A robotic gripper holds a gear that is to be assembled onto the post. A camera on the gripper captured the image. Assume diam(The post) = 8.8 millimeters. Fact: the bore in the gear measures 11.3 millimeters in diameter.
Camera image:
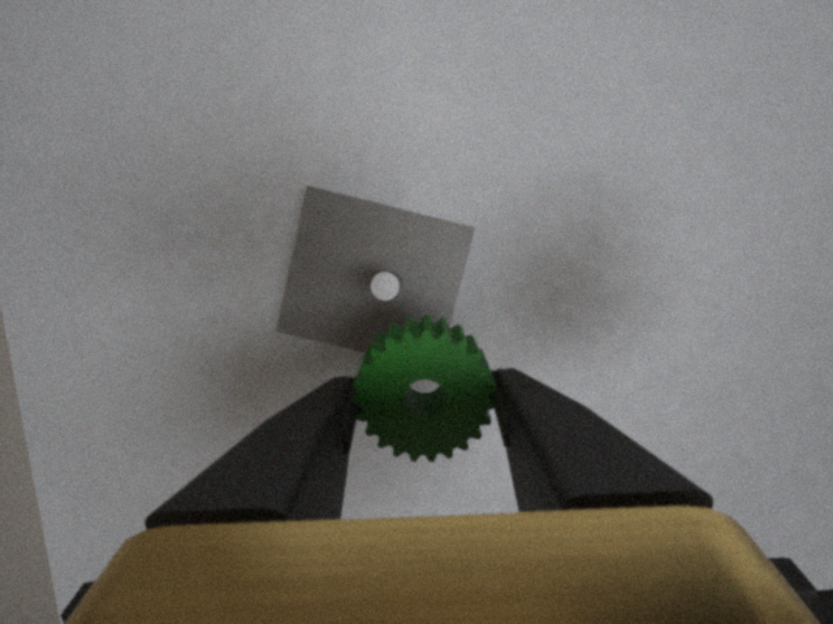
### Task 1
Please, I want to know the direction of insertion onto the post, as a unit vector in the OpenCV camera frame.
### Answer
[0.00, -0.11, 0.99]
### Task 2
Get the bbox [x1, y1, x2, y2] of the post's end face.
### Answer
[371, 272, 399, 300]
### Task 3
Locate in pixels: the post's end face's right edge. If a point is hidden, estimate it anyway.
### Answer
(399, 286)
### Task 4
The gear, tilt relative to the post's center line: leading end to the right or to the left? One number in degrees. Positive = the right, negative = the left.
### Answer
1
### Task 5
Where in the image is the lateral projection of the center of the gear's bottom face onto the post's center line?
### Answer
(383, 287)
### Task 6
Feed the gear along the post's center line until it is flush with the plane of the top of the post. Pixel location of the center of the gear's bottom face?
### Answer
(424, 371)
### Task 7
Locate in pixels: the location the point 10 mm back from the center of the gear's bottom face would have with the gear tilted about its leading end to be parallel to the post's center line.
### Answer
(425, 385)
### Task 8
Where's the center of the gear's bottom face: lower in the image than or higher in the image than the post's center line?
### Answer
Lower
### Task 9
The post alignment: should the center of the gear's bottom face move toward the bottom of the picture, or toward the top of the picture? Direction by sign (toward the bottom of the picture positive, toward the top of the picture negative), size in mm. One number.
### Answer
-27.4
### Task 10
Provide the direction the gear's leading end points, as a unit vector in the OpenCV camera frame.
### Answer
[0.02, -0.24, 0.97]
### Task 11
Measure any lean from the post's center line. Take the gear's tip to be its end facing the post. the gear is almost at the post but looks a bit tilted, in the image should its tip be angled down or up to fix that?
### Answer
its tip should be angled down.
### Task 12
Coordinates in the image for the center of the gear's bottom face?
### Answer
(424, 375)
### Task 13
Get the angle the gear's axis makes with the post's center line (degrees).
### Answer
8
